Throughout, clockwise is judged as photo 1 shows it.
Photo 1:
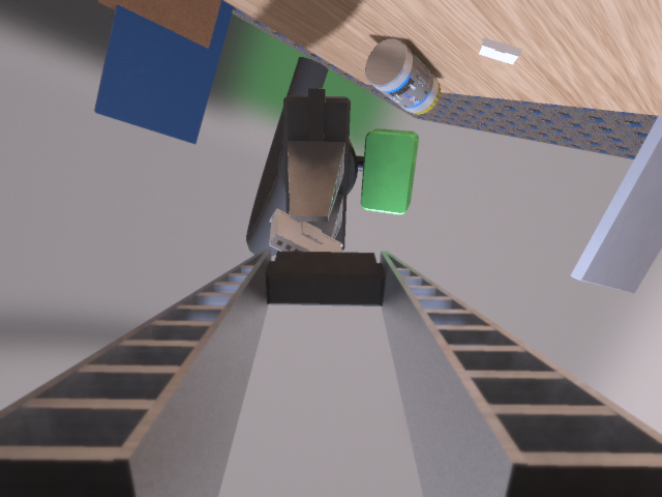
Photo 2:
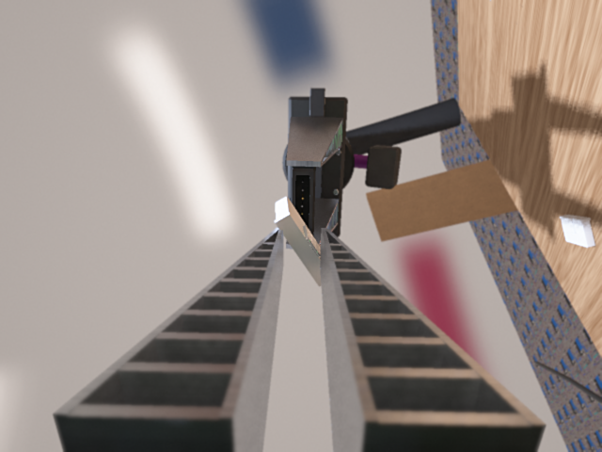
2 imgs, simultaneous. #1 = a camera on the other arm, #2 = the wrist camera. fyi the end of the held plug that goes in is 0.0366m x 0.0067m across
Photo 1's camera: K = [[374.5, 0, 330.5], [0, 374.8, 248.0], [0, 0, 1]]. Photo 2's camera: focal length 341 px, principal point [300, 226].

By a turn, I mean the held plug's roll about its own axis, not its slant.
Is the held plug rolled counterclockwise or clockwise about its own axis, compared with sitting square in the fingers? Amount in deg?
Clockwise, 31°

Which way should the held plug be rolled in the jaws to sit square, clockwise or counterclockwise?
Counterclockwise
